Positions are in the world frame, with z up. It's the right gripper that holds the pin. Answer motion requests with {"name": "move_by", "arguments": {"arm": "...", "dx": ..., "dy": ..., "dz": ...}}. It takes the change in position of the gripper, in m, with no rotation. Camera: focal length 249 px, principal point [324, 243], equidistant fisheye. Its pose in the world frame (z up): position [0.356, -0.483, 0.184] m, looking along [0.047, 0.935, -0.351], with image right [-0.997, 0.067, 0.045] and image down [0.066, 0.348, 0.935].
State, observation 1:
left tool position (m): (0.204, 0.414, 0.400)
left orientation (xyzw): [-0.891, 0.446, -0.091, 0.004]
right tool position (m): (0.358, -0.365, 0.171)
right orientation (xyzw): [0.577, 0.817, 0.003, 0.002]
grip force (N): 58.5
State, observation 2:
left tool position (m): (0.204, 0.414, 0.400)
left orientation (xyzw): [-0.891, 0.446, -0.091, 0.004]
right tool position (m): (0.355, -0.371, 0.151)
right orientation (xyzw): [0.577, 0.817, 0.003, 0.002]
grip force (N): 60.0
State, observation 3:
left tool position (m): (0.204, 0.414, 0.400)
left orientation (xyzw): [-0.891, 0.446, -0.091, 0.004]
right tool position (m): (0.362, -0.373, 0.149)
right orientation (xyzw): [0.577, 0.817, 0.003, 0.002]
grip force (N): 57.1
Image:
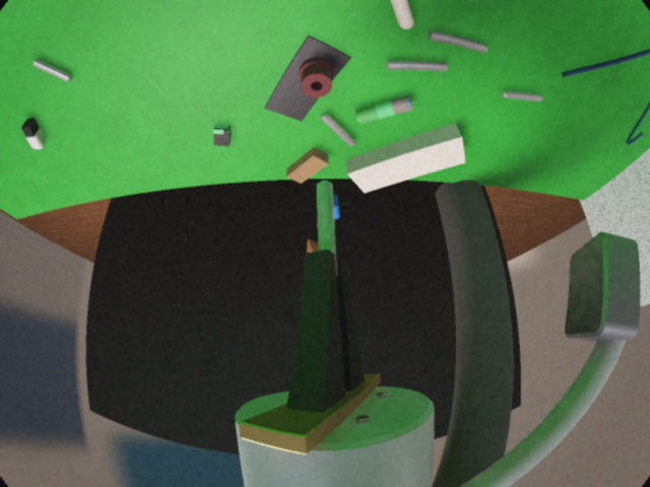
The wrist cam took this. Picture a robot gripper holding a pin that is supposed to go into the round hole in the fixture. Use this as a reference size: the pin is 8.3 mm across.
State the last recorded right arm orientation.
[0.577, 0.817, 0.003, 0.002]
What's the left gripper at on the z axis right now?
0.400
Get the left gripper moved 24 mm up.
{"name": "move_by", "arguments": {"arm": "left", "dx": 0.000, "dy": 0.000, "dz": 0.024}}
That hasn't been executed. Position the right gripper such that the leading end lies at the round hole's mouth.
{"name": "move_by", "arguments": {"arm": "right", "dx": 0.002, "dy": -0.006, "dz": -0.084}}
